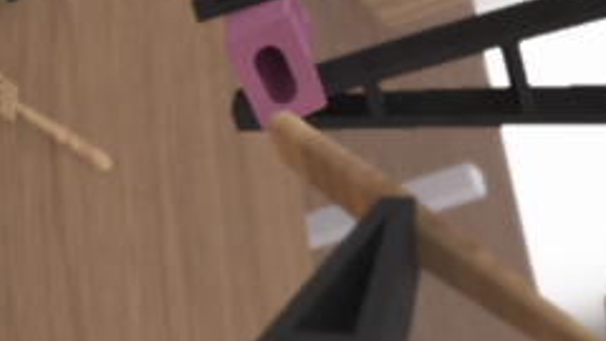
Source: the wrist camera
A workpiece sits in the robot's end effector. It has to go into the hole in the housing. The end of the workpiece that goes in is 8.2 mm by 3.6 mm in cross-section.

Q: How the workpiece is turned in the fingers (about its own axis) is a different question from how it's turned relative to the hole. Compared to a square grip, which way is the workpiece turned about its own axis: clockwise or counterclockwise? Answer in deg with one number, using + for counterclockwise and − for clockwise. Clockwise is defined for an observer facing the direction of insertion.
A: 14

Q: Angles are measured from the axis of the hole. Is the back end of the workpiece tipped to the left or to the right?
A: right

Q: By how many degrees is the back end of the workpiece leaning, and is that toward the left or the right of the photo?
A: 19°, toward the right.

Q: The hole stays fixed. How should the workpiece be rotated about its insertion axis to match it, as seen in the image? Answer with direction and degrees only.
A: counterclockwise 7 degrees

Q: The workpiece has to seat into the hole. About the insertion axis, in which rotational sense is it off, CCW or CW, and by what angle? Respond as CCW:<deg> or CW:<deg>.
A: CW:7

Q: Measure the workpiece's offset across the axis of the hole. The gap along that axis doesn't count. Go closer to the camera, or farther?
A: Closer.

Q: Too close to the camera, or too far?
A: Too far.
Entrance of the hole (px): [276, 75]
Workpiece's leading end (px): [276, 130]
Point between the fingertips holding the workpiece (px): [541, 241]
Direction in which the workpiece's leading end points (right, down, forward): [-0.62, -0.32, 0.72]
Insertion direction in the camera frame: [-0.32, -0.40, 0.86]
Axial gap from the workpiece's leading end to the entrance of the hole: 0.0086 m
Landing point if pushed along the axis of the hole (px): [272, 109]
